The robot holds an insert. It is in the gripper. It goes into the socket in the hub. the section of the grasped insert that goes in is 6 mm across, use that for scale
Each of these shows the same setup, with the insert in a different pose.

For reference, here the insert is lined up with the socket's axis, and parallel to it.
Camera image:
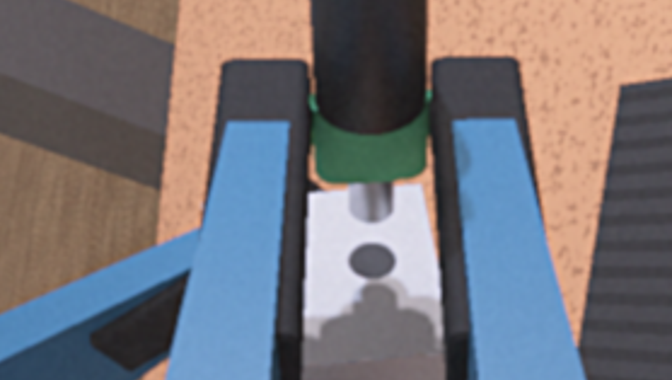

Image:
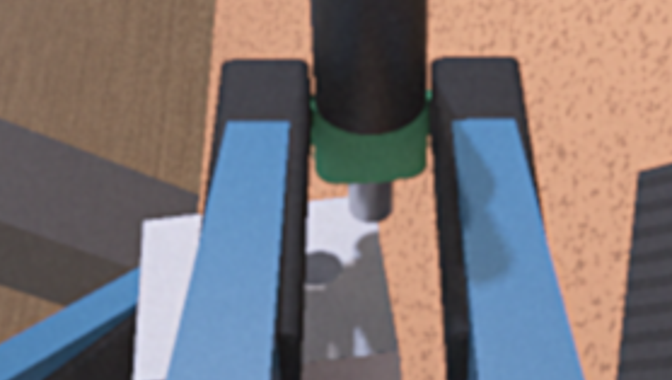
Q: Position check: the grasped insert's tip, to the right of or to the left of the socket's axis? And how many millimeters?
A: 7.7 mm right
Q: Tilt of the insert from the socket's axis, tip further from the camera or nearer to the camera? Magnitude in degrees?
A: 7 deg further
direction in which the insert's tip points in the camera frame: [0.03, 0.79, 0.61]

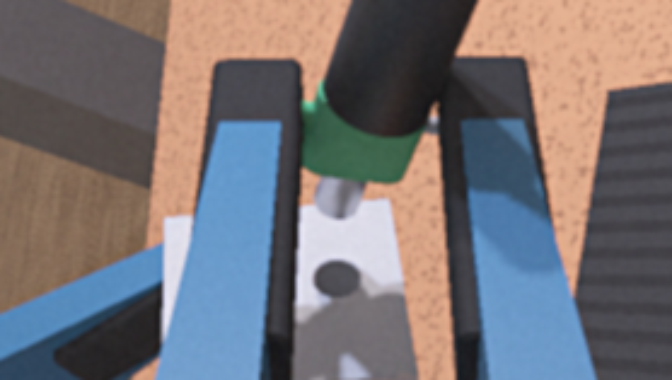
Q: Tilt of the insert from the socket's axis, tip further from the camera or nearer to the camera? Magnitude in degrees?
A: 1 deg further
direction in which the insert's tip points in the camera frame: [-0.26, 0.75, 0.60]

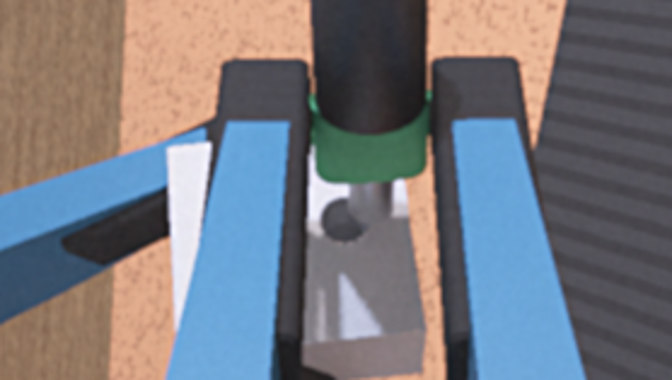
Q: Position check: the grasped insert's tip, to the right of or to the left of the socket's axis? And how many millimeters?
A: 3.5 mm right
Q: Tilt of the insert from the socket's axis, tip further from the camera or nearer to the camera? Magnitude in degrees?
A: 18 deg nearer
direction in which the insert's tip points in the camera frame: [0.03, 0.79, 0.61]
